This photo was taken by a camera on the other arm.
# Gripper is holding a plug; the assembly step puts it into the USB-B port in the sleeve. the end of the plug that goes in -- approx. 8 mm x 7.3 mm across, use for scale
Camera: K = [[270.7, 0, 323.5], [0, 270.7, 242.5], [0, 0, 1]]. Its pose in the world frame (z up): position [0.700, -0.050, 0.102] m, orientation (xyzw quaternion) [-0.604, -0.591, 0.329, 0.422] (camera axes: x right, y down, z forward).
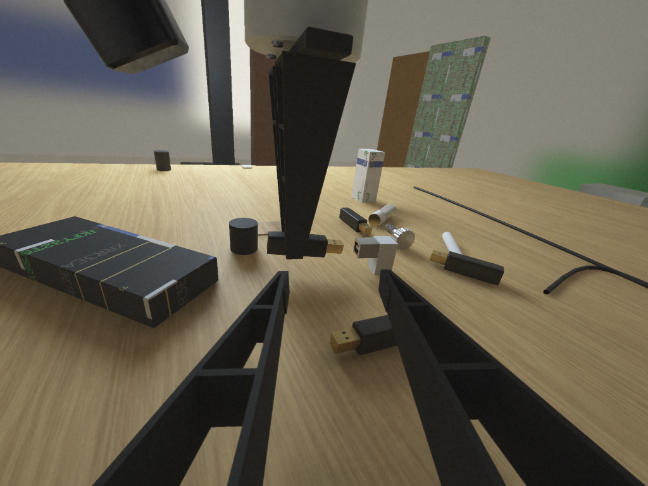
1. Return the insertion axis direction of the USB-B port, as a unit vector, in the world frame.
[-0.15, 0.99, 0.00]
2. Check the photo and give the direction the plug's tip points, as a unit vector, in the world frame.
[-0.13, 0.99, -0.08]
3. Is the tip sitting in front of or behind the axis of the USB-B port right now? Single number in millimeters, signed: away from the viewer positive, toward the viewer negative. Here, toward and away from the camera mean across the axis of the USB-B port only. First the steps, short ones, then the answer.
Tip at (341, 247), USB-B port at (356, 248)
Gap along the axis ≈ 11.4 mm
Pushed straight in, it lands at (356, 247)
Its miss has a component of 0.1 px toward the viewer
Scale that way ≈ 0.52 px/mm
Offset = 0.1 / 0.52 = 0.2 mm
Answer: -0.2
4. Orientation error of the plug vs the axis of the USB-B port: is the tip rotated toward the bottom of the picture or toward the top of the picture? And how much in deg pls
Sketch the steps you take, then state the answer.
Tip at (341, 247)
50 mm back along its center line: (268, 242)
If it were straight, that would be at (268, 248)
The difference has a component of 6.1 px toward the top of the picture
At about 1.54 px/mm, that's 6.1 / 1.54 = 4.0 mm
Its back end leans asin(4.0 / 50) = 5° that way, so its tip points toward the bottom of the picture
Answer: Down, 5°
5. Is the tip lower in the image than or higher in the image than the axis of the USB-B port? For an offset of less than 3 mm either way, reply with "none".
none
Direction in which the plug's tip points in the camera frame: [0.96, 0.07, 0.27]
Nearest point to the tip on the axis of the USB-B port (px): (341, 248)
